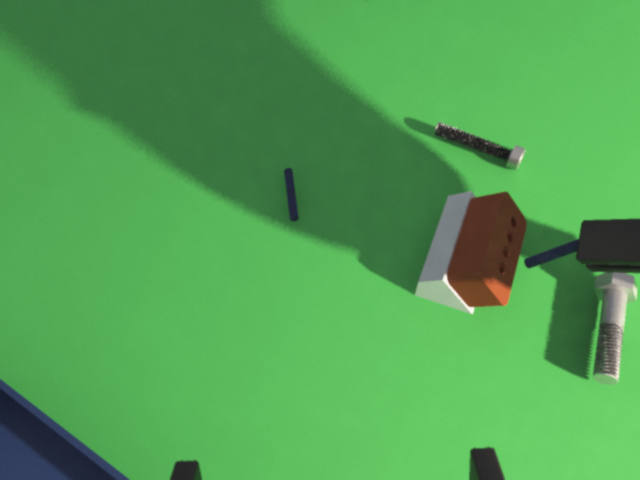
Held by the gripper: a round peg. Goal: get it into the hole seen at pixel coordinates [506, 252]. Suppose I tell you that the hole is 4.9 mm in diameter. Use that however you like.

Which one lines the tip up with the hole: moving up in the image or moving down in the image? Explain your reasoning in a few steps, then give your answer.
Tip at (526, 264), hole at (506, 252)
Gap along the axis ≈ 11.6 mm
Pushed straight in, it lands at (500, 266)
Its miss has a component of 13.6 px down in the image
Scale that way ≈ 2.28 px/mm
Offset = 13.6 / 2.28 = 6.0 mm
Answer: up
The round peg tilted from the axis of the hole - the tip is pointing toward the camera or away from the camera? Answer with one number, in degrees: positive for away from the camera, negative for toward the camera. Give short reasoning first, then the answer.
Tip at (526, 264)
20 mm back along its center line: (571, 247)
If it were straight, that would be at (573, 259)
The difference has a component of 1.6 px away from the camera
At about 0.99 px/mm, that's 1.6 / 0.99 = 1.6 mm
Its back end leans asin(1.6 / 20) = 5° that way, so its tip points toward the camera
Answer: -5
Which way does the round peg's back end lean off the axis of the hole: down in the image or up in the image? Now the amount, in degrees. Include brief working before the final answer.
Tip at (526, 264)
20 mm back along its center line: (571, 247)
If it were straight, that would be at (573, 259)
The difference has a component of 12.1 px up in the image
At about 2.5 px/mm, that's 12.1 / 2.5 = 4.8 mm
Its back end leans asin(4.8 / 20) = 14° that way, so its tip points down in the image
Answer: up, 14°
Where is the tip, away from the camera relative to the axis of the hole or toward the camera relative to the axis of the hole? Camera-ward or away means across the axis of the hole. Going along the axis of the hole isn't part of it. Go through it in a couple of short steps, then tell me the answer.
Tip at (526, 264), hole at (506, 252)
Gap along the axis ≈ 11.6 mm
Pushed straight in, it lands at (500, 266)
Its miss has a component of 7.1 px toward the camera
Scale that way ≈ 1.09 px/mm
Offset = 7.1 / 1.09 = 6.5 mm
Answer: toward
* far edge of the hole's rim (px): (508, 252)
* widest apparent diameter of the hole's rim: 11 px
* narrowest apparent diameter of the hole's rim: 5 px
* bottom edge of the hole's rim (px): (506, 257)
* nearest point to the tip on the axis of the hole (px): (531, 249)
